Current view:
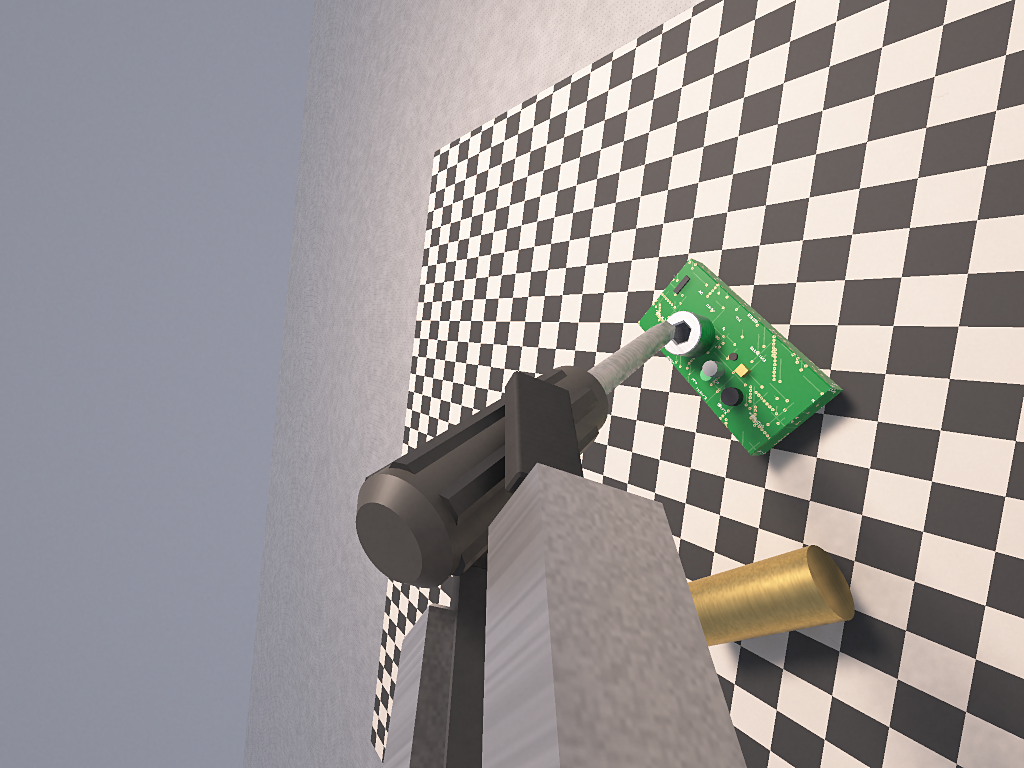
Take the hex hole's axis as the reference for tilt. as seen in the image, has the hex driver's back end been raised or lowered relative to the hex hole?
it's been lowered.
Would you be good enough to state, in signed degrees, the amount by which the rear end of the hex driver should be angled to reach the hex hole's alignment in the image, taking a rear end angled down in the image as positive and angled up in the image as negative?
-14.8°
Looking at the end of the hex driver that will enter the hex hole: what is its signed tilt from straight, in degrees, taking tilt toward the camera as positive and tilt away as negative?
-23.5°
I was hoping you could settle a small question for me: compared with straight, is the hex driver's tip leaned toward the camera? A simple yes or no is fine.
No
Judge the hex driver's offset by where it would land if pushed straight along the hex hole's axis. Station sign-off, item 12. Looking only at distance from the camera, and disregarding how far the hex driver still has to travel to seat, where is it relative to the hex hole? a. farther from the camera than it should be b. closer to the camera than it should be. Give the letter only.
b
